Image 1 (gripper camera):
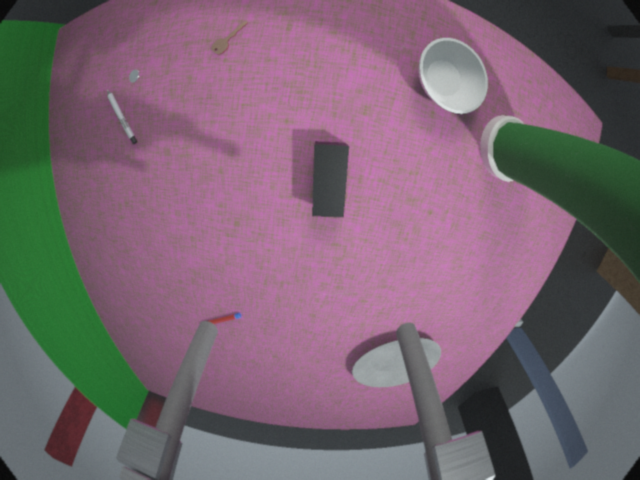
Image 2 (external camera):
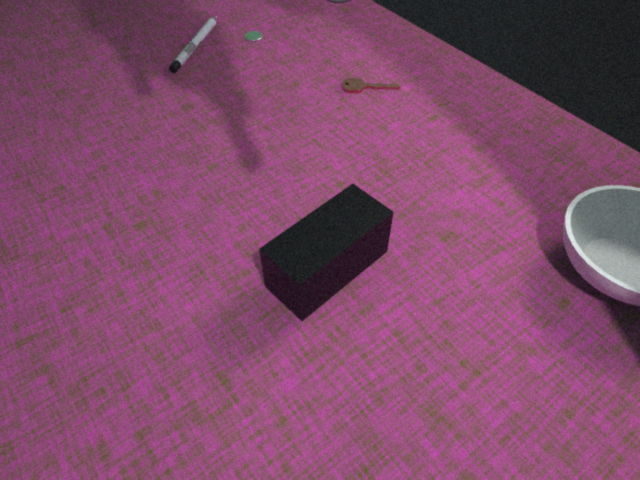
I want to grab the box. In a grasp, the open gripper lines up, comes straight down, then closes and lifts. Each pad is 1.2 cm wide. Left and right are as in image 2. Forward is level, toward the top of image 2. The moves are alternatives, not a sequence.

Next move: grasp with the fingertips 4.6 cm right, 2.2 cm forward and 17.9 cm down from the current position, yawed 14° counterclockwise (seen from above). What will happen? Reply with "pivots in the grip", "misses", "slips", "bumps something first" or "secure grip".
secure grip

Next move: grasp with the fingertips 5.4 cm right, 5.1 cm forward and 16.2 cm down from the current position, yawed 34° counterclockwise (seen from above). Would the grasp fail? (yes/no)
yes

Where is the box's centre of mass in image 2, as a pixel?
(328, 250)

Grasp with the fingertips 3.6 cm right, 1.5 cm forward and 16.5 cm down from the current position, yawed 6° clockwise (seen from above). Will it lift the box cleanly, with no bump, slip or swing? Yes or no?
Yes

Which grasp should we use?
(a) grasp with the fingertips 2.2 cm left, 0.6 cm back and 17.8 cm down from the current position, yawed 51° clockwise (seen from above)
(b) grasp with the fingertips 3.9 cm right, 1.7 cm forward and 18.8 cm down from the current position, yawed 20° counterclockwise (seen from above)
(b)

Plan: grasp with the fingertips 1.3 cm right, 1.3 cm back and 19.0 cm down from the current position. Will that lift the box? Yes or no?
Yes

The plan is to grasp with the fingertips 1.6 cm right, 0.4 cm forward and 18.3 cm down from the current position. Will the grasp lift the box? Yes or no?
Yes

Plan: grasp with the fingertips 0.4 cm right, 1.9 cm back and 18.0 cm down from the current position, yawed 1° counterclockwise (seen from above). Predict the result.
The fingers miss it, and close on air.

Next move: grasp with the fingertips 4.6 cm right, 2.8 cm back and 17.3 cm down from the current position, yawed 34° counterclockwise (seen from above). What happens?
A finger catches its edge, and pushes it aside.

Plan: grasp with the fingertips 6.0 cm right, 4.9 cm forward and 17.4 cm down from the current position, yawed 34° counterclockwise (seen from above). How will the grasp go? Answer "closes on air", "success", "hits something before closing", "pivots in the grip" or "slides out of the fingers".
slides out of the fingers

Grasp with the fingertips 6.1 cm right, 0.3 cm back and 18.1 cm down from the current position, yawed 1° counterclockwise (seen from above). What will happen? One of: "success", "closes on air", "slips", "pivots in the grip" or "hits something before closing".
success
